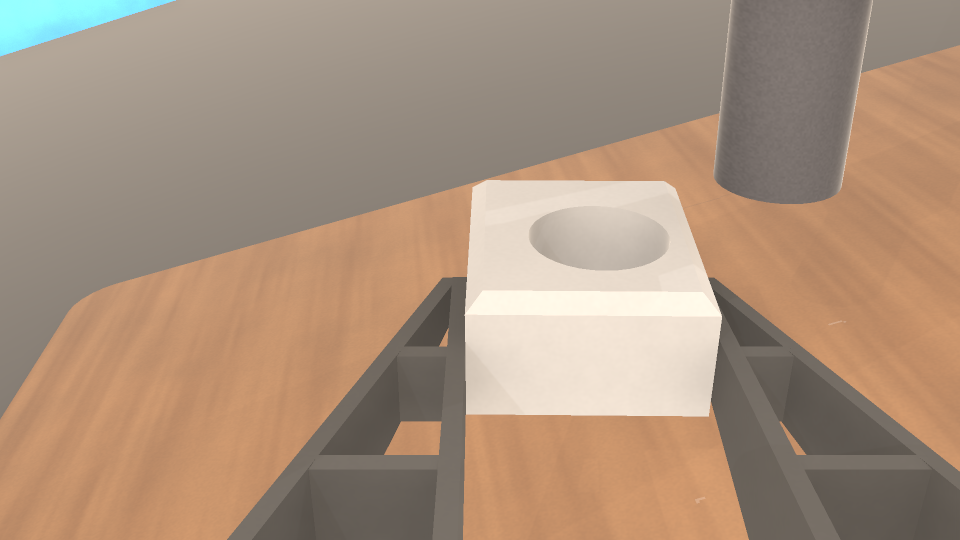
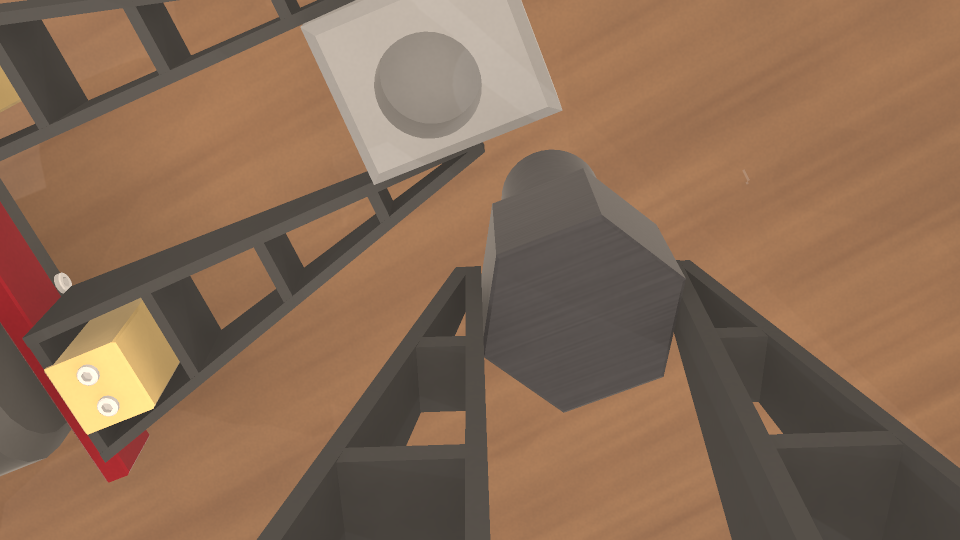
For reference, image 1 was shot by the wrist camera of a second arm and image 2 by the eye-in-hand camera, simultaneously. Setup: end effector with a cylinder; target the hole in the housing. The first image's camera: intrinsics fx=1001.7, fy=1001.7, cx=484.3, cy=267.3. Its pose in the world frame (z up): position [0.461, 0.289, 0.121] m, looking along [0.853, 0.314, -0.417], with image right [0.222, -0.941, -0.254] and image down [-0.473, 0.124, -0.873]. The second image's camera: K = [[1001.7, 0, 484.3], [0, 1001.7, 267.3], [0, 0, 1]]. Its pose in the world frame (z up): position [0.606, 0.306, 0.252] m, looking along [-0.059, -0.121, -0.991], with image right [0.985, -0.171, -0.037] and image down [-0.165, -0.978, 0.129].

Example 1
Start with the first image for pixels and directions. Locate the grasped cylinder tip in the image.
[776, 178]
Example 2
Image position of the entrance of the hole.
[598, 236]
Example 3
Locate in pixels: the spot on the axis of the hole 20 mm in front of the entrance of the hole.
[607, 103]
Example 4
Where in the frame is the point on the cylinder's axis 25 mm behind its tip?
[798, 16]
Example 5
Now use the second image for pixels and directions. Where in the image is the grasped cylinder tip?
[550, 197]
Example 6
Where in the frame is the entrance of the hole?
[428, 86]
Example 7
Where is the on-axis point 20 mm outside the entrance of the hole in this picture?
[422, 111]
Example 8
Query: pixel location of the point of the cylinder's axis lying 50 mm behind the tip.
[577, 298]
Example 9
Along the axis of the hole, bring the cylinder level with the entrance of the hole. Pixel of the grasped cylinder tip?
[549, 192]
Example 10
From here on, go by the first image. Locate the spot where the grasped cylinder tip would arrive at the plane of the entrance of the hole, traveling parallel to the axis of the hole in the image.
[773, 196]
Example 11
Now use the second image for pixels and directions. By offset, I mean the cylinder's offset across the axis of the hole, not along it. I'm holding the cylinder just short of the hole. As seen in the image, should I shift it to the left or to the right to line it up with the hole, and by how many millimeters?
To the left, 22.4 mm
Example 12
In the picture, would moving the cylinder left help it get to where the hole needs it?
Yes
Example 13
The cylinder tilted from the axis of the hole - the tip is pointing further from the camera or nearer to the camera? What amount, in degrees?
further, 1°
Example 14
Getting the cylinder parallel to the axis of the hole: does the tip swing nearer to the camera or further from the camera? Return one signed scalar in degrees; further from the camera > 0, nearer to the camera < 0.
-1
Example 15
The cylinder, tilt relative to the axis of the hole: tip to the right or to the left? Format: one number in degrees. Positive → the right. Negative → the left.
0
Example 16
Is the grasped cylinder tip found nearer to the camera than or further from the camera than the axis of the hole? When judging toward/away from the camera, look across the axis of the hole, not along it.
further
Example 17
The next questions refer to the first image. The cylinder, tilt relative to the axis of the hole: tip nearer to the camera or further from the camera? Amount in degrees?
nearer, 1°
